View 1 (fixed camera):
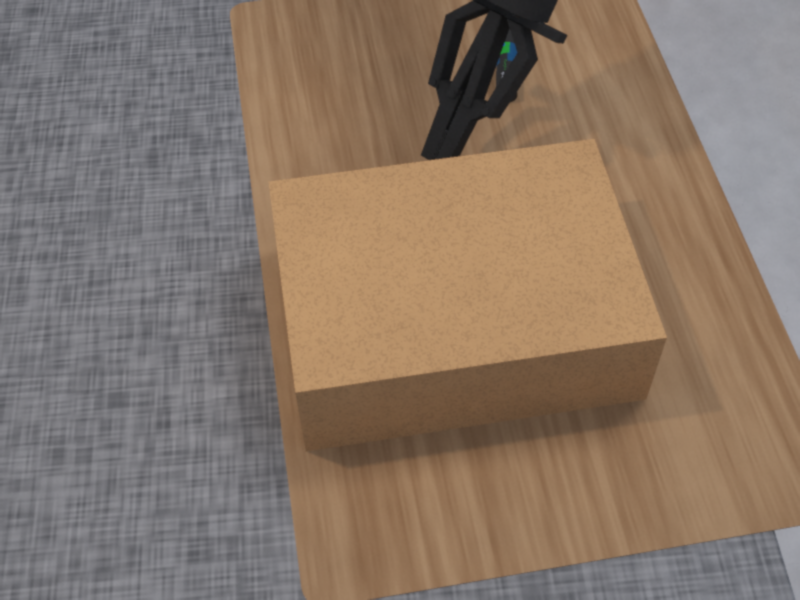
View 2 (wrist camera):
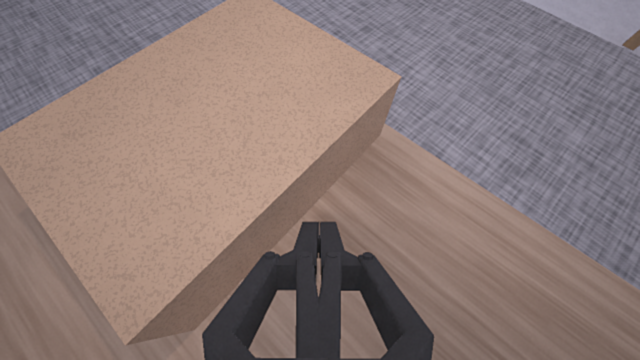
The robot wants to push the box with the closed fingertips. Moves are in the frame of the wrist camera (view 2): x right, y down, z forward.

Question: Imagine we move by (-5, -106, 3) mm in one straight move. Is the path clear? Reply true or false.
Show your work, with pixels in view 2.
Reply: Path of the gripper's tip: (319, 230) to (311, 58)
Height above the table: 39 mm to 81 mm
After 21 mm, a finger hits the box at (301, 187).
Answer: false

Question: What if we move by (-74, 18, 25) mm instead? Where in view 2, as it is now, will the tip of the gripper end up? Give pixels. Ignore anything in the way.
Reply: (214, 249)

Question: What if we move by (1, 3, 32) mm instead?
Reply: (320, 226)

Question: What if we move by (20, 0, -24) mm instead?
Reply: (358, 239)

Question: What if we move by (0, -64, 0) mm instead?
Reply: (319, 124)

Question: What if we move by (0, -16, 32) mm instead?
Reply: (319, 201)

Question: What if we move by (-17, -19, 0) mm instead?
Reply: (291, 199)

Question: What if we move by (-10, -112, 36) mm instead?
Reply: (306, 71)
